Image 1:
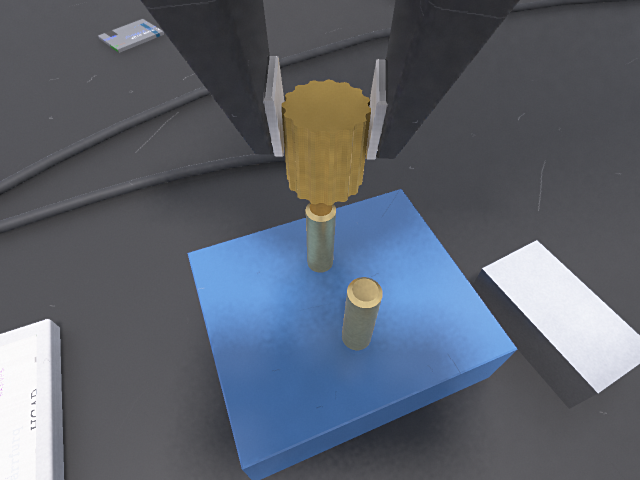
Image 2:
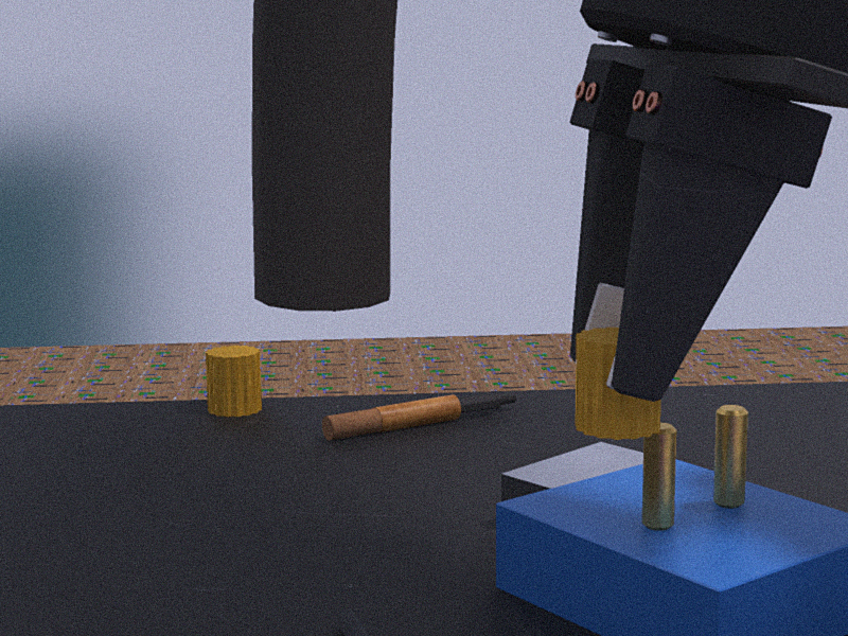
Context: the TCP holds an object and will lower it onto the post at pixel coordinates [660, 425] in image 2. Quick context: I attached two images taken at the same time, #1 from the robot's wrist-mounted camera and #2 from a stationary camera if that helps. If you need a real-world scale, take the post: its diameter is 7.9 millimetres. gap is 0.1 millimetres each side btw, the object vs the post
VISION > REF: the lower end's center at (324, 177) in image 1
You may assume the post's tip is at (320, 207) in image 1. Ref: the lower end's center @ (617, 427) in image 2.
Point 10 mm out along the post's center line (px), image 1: (321, 179)
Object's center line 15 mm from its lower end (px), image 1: (325, 132)
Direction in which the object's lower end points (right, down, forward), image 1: [-0.01, 0.60, 0.80]
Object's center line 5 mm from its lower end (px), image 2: (617, 407)
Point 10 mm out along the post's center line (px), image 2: (661, 385)
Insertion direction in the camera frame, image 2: [0.01, 0.98, 0.21]
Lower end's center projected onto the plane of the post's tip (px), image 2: (617, 428)
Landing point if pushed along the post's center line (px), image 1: (324, 177)
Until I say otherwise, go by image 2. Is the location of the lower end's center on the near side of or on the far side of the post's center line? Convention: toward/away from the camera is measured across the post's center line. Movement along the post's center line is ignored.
Near side
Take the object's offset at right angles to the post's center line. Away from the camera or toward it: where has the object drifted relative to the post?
Toward it
